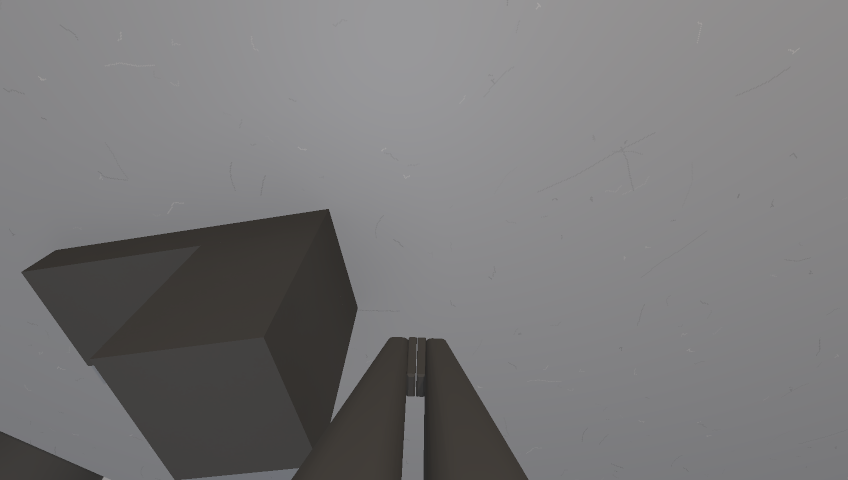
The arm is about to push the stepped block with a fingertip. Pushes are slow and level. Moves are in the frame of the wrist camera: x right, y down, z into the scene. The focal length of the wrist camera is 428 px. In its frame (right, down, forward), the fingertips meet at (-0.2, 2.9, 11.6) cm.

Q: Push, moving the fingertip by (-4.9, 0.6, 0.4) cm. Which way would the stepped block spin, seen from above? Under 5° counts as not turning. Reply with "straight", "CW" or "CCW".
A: straight

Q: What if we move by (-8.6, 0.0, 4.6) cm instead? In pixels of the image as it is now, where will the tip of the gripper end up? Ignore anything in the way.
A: (193, 316)

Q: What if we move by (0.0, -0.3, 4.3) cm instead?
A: (418, 310)

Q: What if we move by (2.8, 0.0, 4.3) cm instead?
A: (493, 318)
